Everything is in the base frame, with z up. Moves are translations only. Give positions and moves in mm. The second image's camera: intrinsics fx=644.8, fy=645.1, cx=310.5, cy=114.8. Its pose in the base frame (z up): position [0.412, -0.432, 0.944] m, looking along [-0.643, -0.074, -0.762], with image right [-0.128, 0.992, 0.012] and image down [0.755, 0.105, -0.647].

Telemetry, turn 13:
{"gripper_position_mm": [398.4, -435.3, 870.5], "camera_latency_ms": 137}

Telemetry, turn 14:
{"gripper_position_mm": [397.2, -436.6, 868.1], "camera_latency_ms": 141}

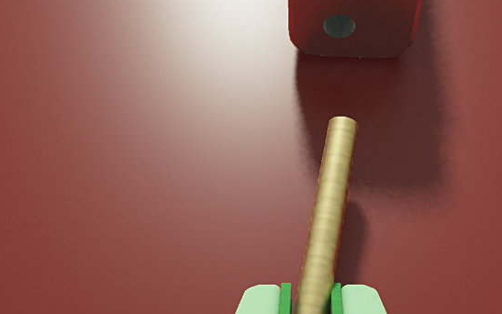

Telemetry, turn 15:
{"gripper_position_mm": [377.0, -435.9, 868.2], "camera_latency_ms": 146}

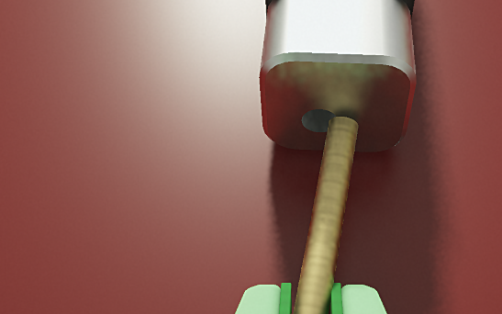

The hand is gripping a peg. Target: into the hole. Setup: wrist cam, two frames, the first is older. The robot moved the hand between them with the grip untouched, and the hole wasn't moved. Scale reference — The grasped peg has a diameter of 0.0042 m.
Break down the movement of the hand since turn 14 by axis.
[-20.2, 0.7, 0.1]
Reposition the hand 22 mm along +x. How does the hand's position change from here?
[22.0, 0.0, 0.0]
